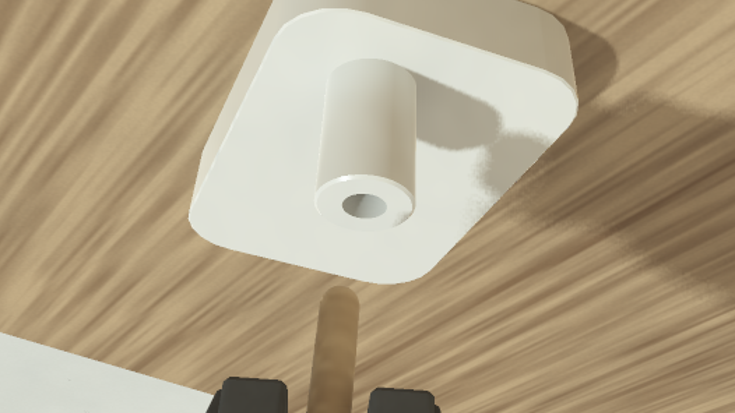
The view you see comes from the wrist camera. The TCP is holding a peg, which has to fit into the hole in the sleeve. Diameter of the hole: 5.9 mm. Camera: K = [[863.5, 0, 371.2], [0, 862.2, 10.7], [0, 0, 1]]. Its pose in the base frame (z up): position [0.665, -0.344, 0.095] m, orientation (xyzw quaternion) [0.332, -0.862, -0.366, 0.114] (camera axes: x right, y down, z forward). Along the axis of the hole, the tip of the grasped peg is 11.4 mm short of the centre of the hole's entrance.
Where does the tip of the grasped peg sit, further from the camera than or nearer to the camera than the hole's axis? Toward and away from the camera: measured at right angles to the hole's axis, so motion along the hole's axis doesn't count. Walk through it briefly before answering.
Leading end at (341, 289), hole at (364, 206)
Gap along the axis ≈ 11.4 mm
Pushed straight in, it lands at (347, 208)
Its miss has a component of 3.4 px further from the camera
Scale that way ≈ 4.17 px/mm
Offset = 3.4 / 4.17 = 0.8 mm
Answer: Further

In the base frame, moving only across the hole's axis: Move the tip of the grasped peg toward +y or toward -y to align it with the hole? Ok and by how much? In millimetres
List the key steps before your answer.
Move to the right ≈ 2.2 mm, along [-0.79, -0.62, 0.00]
Move further from the camera ≈ -0.8 mm, along [-0.62, 0.79, 0.00]
y: 2.2 × -0.62 + -0.8 × 0.79 = -2.0 mm
Answer: 2.0 mm -y

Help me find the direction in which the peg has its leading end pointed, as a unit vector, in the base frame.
[-0.12, 0.11, -0.99]

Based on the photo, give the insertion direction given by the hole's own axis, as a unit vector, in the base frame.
[0.00, 0.00, -1.00]

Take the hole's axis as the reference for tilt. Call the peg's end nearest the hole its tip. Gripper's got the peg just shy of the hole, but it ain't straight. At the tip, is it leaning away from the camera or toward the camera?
Away

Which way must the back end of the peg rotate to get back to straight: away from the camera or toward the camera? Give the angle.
Away from the camera, 9°

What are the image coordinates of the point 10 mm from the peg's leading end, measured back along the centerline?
(333, 365)

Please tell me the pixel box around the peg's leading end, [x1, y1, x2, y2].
[332, 284, 350, 295]

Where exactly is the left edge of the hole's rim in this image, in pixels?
(341, 204)

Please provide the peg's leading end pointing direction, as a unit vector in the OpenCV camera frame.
[0.06, -0.58, 0.81]
